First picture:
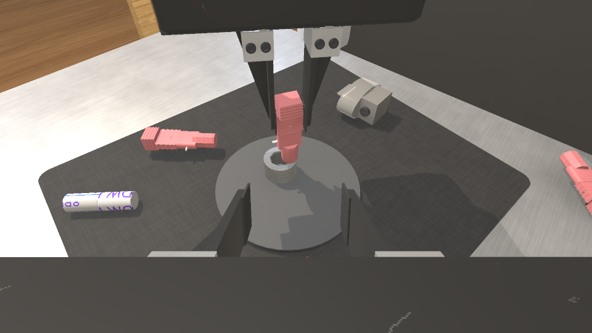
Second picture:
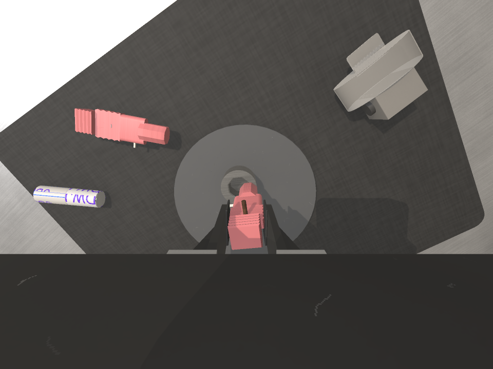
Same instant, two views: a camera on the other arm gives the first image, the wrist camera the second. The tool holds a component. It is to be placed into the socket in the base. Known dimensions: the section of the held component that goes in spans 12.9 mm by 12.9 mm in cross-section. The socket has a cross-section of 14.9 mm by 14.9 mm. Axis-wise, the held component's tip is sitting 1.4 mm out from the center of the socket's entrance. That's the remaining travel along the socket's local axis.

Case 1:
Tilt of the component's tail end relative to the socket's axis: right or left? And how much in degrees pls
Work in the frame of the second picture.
Left, 2 deg

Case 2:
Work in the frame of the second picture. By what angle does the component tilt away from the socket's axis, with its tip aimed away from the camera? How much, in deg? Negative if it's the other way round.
-5

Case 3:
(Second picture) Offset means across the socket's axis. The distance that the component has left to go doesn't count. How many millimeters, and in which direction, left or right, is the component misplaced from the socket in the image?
7.9 mm, right

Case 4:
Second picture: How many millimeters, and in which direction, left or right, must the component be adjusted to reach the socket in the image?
7.9 mm, left

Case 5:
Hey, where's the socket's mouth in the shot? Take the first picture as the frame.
(280, 158)

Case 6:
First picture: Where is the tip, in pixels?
(289, 157)

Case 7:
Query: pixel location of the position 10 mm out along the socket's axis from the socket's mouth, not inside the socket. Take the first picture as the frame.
(280, 149)

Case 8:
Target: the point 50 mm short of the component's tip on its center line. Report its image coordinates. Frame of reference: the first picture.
(288, 113)

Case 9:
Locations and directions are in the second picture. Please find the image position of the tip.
(248, 190)

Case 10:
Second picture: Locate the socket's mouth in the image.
(238, 187)

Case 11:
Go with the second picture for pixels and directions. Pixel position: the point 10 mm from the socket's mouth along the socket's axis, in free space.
(238, 191)

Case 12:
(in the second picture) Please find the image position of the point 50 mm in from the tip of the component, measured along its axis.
(246, 224)

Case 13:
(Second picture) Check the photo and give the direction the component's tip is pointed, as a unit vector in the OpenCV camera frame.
[0.04, -0.37, 0.93]

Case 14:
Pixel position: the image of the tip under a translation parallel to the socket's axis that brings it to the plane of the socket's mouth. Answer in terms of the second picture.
(248, 189)

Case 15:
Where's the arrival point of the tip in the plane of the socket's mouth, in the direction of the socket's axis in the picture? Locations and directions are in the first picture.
(289, 158)

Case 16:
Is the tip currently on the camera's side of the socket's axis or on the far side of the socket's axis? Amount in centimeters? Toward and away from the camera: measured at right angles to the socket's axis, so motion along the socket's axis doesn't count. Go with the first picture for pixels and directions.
Camera's side, 0.04 cm

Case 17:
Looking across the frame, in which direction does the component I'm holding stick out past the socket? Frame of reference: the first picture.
To the right.

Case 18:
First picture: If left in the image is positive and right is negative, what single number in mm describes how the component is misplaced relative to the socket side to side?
-8.0 mm
